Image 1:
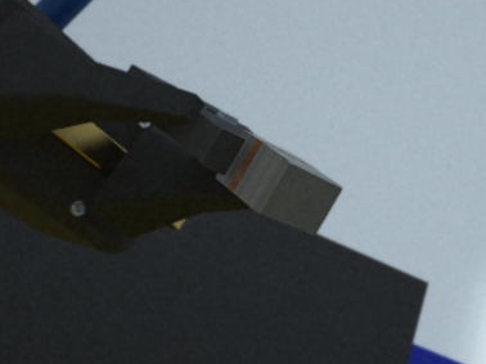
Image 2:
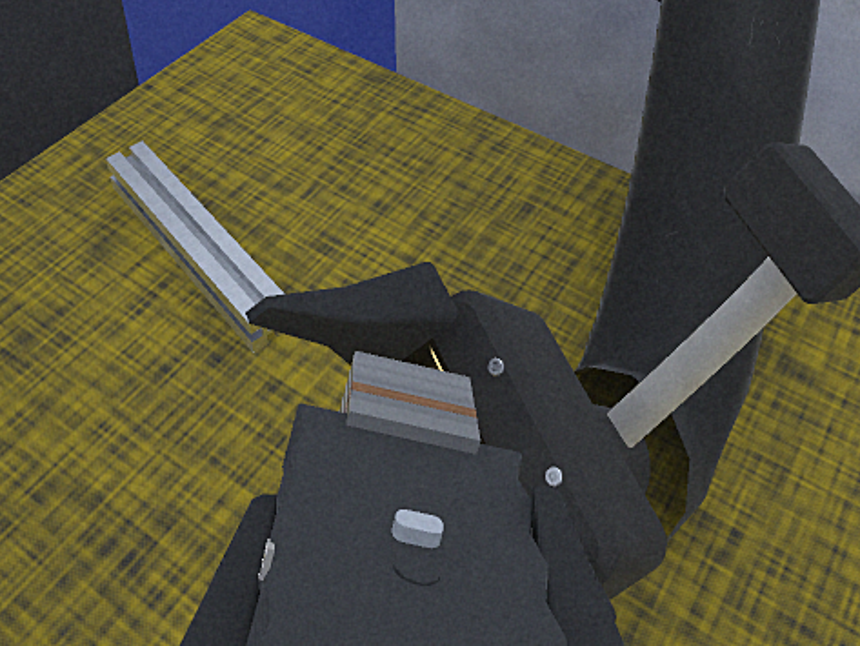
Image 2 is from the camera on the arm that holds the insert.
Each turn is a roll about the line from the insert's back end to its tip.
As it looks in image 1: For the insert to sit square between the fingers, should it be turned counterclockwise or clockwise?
clockwise

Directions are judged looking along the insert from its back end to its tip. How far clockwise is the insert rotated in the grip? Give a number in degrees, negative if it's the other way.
16.0

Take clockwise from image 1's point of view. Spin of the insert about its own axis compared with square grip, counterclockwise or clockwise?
counterclockwise

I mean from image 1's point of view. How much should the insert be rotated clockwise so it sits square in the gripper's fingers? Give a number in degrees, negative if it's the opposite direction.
16.0
